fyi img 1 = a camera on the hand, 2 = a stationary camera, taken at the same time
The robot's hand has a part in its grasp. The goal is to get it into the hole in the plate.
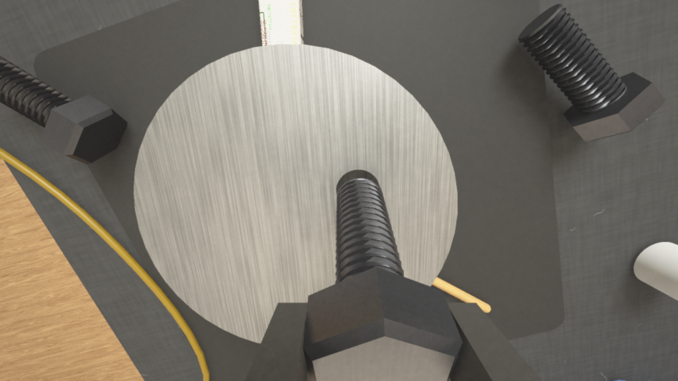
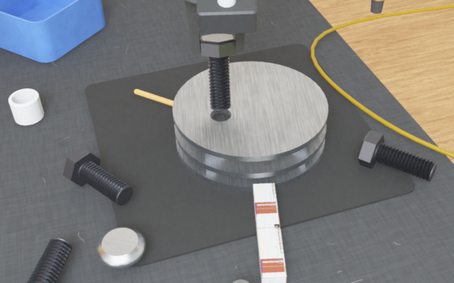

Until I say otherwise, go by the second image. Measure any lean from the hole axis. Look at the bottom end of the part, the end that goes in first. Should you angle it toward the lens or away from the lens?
away

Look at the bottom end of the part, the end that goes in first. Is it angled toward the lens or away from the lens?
toward

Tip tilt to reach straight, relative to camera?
16° away from the camera.
